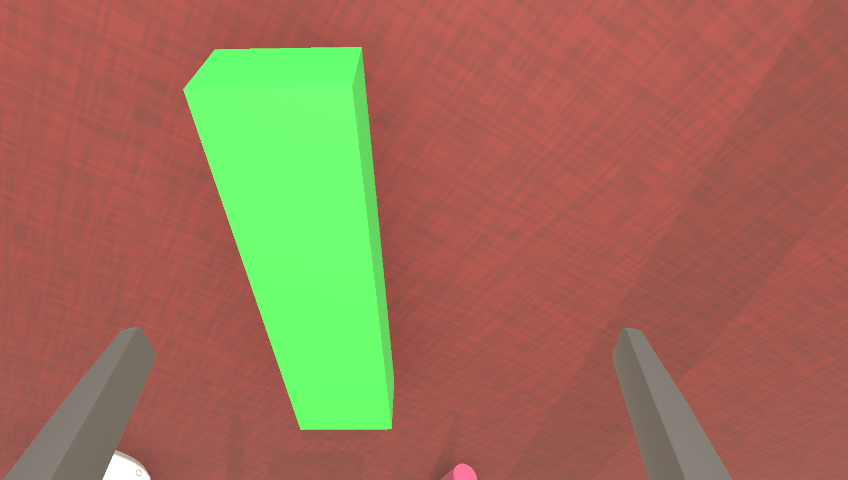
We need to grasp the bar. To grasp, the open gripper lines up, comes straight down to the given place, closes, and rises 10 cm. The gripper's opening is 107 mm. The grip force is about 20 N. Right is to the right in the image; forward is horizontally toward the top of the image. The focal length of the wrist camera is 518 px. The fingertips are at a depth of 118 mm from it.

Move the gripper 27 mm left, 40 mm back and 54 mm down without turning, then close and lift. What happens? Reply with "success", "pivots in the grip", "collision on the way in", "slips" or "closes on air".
success
